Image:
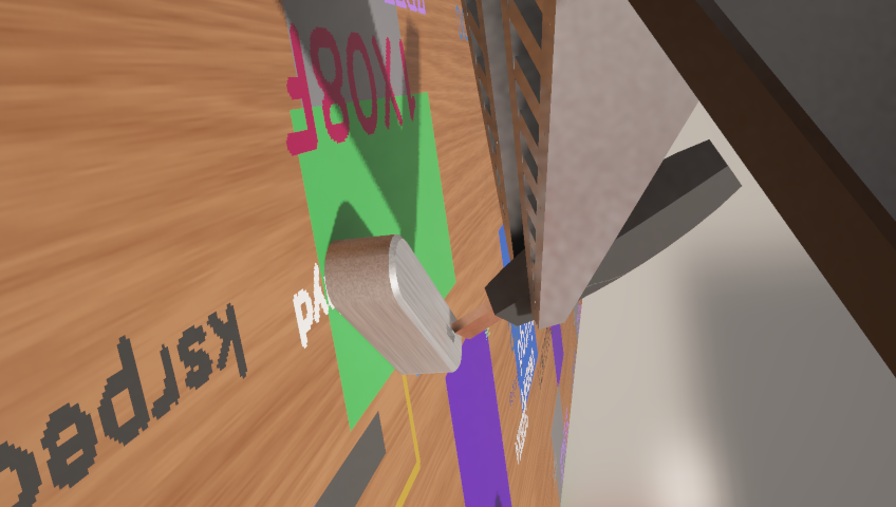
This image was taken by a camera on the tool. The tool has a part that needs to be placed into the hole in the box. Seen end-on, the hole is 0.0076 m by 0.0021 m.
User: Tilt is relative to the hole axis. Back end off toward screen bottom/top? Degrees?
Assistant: Toward screen top, 26°
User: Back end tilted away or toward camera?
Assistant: toward
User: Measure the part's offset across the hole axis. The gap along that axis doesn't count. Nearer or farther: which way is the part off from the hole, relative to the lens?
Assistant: Farther
